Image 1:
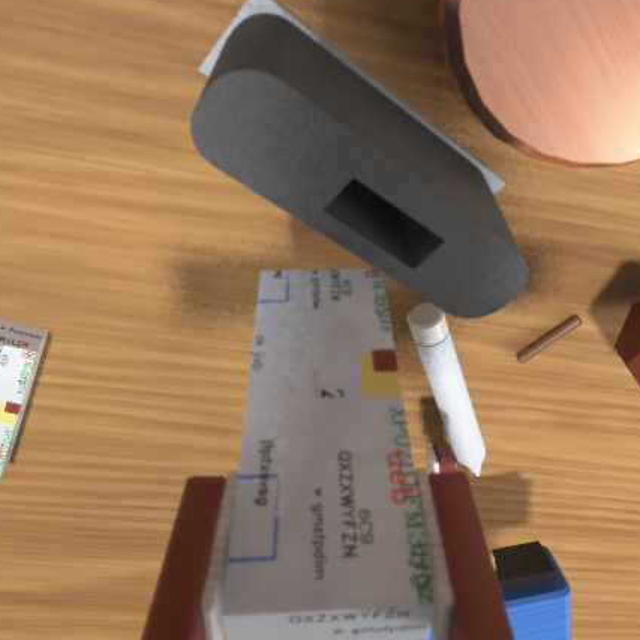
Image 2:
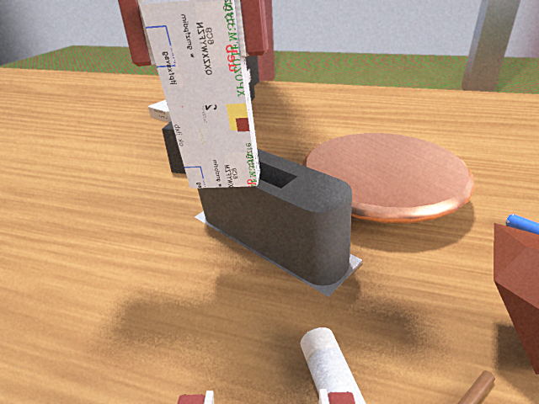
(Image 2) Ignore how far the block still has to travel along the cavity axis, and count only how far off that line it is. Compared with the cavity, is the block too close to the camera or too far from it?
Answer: Too close
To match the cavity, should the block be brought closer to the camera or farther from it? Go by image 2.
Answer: Farther
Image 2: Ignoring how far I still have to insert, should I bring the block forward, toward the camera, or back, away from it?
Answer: I should bring it back.
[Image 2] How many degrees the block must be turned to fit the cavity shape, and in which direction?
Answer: 38° clockwise
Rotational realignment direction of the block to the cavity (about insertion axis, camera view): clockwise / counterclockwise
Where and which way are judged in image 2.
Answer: clockwise
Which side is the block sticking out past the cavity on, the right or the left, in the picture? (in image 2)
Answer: left
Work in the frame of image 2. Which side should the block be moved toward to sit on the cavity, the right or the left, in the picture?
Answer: right
